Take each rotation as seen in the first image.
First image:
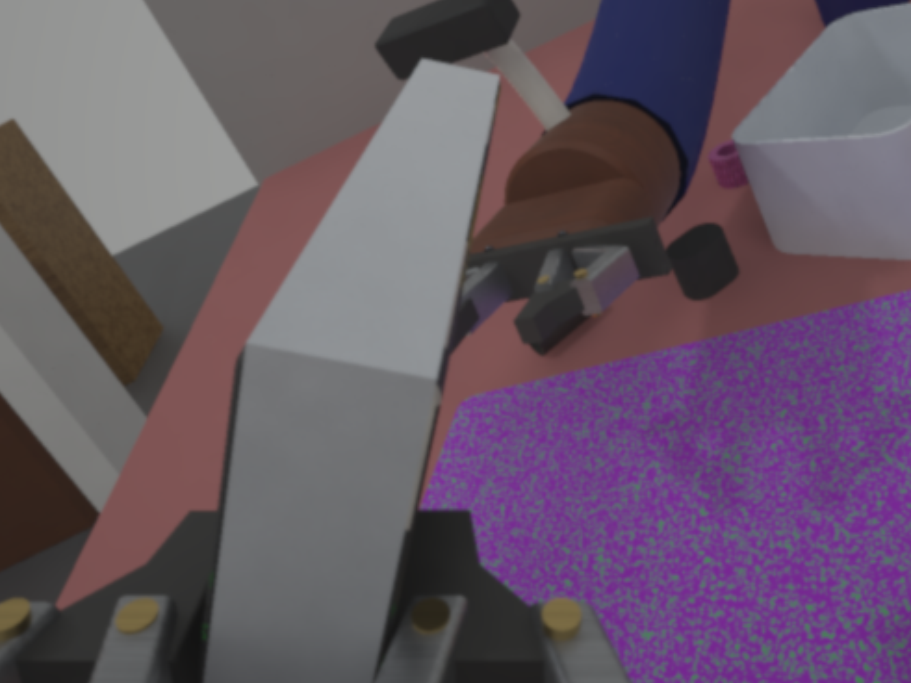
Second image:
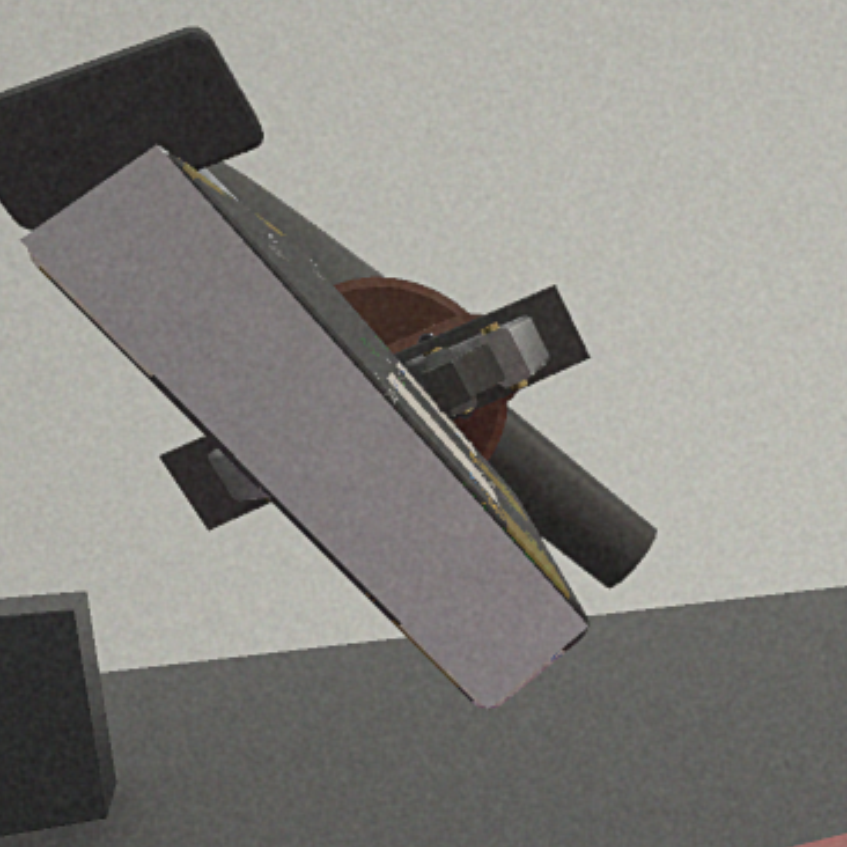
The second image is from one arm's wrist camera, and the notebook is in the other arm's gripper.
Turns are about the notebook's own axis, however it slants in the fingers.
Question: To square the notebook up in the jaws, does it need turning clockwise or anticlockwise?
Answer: Anticlockwise
